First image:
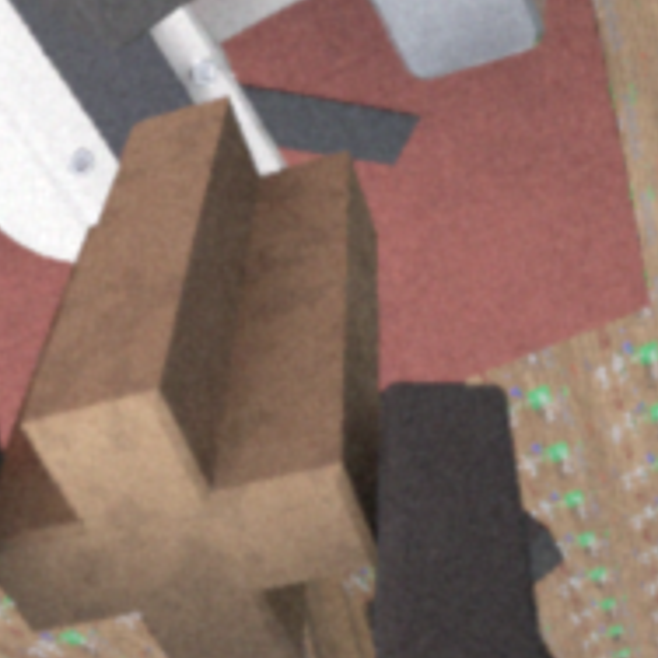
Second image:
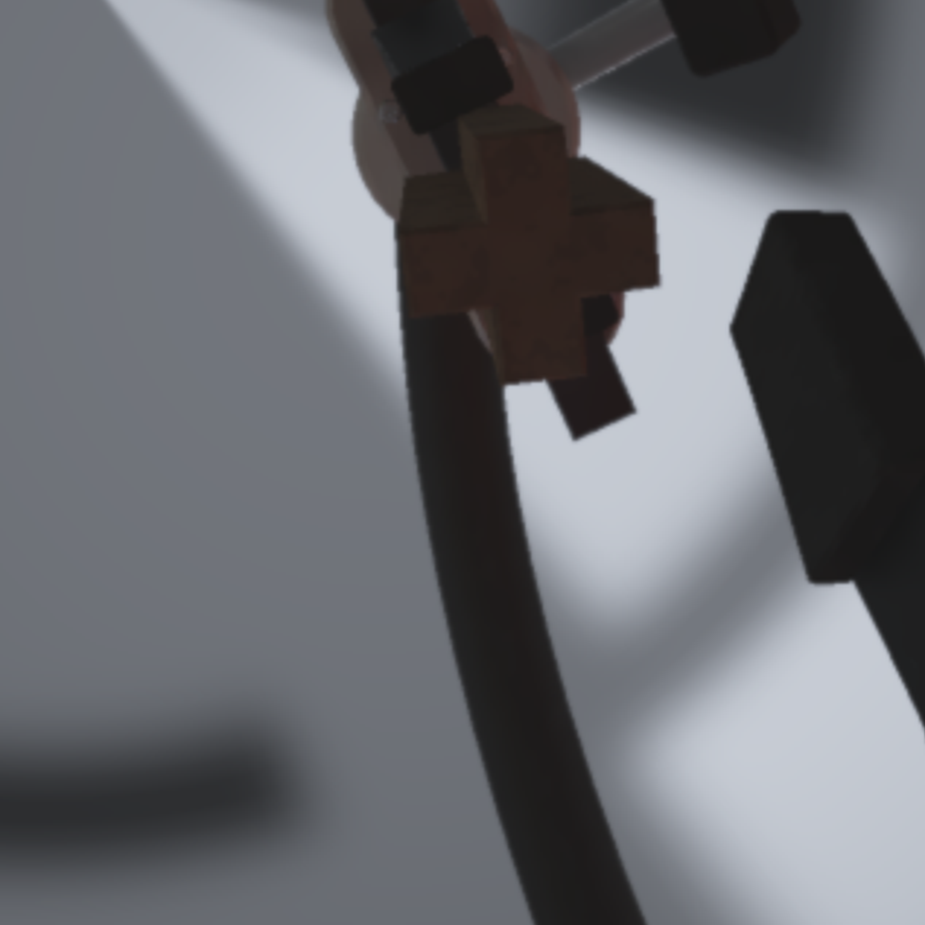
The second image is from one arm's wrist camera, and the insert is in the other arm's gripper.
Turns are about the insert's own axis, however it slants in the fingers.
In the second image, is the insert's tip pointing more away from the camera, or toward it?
toward
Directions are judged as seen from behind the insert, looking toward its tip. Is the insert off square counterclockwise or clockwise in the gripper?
counterclockwise
